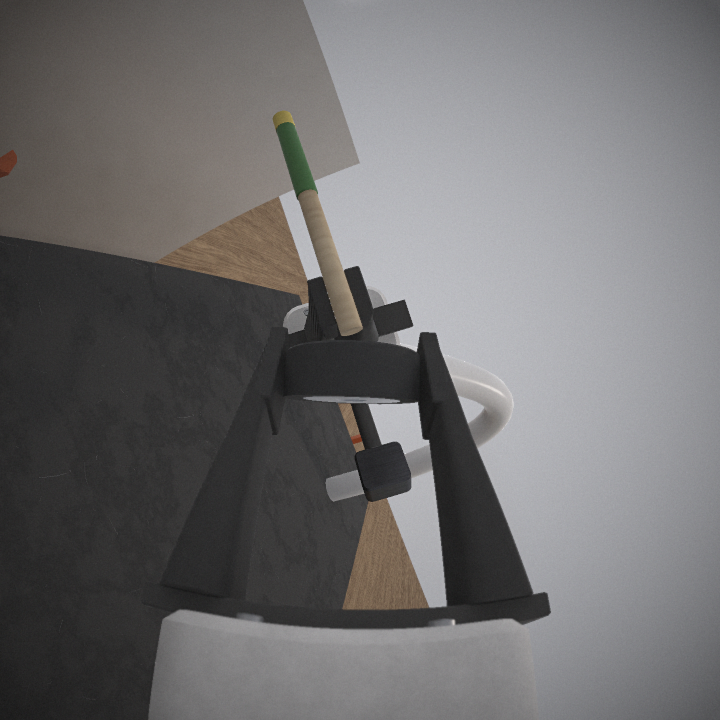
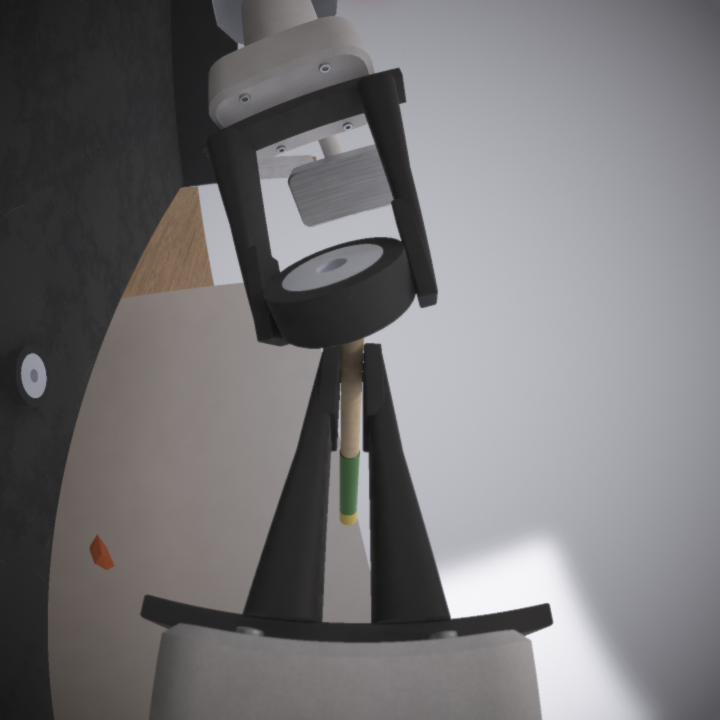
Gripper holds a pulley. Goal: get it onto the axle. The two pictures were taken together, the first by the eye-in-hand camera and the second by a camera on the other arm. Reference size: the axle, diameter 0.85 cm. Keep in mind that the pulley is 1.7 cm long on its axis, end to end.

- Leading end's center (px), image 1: [353, 354]
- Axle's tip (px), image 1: [351, 331]
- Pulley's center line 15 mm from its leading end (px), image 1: [351, 395]
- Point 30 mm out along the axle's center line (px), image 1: [377, 410]
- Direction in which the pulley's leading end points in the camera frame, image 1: [0.03, -0.99, 0.17]
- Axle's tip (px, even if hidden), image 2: [353, 326]
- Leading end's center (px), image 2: [347, 308]
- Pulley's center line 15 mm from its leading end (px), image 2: [333, 269]
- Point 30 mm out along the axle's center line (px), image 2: [355, 245]
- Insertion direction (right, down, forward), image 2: [-0.04, 0.84, 0.54]
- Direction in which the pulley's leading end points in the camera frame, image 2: [0.30, 0.79, 0.54]
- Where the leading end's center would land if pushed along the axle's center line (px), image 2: [347, 329]
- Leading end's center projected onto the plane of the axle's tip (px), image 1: [346, 334]

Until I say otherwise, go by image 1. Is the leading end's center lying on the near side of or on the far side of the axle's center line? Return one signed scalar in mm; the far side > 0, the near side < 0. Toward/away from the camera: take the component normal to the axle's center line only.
1.9

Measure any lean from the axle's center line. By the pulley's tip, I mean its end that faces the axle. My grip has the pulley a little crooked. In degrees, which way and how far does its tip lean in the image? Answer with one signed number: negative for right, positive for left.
-19.5°

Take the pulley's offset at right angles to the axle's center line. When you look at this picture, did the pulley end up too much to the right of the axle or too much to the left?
left

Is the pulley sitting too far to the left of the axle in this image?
Yes

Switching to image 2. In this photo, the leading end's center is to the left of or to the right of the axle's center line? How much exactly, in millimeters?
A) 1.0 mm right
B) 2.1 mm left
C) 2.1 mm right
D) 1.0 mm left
B

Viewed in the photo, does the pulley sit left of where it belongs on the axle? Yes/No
Yes
